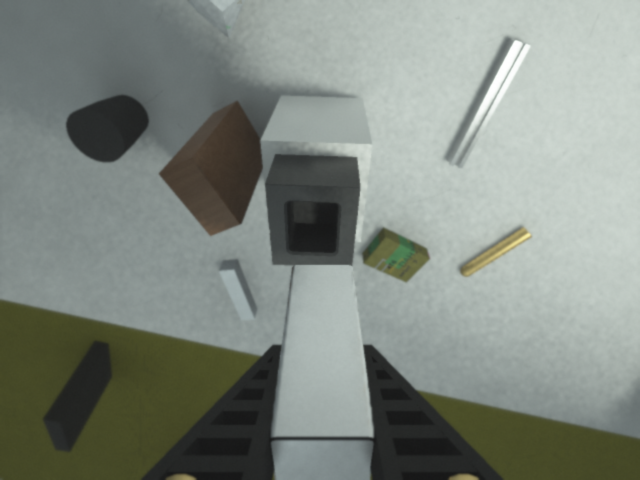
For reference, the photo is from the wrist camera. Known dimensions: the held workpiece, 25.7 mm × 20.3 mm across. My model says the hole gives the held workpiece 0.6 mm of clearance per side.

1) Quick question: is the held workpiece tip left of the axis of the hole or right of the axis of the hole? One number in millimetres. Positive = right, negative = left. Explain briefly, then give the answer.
Leading end at (322, 294), hole at (312, 230)
Gap along the axis ≈ 35.7 mm
Pushed straight in, it lands at (325, 233)
Its miss has a component of 12.8 px right
Scale that way ≈ 2.31 px/mm
Offset = 12.8 / 2.31 = 5.5 mm
So: 5.5
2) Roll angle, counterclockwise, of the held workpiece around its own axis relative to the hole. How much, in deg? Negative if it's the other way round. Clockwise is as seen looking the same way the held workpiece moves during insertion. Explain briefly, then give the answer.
Across its leading end, its midline runs from (294, 294) to (349, 294)
Matched to the hole, that would run from (294, 293) to (349, 294)
So it's rolled about 1° counterclockwise
So: 1
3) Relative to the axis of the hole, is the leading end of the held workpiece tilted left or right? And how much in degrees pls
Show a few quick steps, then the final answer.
Leading end at (322, 294)
50 mm back along its center line: (322, 440)
If it were straight, that would be at (315, 452)
The difference has a component of 5.6 px right
At about 4.36 px/mm, that's 5.6 / 4.36 = 1.3 mm
Its tail end leans asin(1.3 / 50) = 1° that way, so its leading end points left
So: 1° left
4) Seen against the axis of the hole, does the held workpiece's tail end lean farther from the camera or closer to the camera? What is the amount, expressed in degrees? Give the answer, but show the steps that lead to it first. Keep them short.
Leading end at (322, 294)
50 mm back along its center line: (322, 440)
If it were straight, that would be at (315, 452)
The difference has a component of 11.0 px closer to the camera
At about 1.77 px/mm, that's 11.0 / 1.77 = 6.2 mm
Its tail end leans asin(6.2 / 50) = 7° that way, so its leading end points farther from the camera
So: 7° closer
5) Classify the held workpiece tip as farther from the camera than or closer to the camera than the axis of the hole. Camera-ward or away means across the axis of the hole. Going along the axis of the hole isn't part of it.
Farther
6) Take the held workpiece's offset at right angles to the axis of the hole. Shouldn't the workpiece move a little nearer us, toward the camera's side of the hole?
Yes
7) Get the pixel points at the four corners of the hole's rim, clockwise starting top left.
(286, 202), (338, 204), (335, 254), (288, 252)
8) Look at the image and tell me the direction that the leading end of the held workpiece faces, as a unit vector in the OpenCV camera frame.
[0.00, -0.52, 0.85]
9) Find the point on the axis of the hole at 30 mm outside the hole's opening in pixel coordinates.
(307, 279)
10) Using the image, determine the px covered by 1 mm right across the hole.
2.3
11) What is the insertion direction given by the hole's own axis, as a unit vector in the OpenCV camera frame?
[0.03, -0.62, 0.78]
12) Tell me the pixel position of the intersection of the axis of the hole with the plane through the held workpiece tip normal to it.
(306, 290)
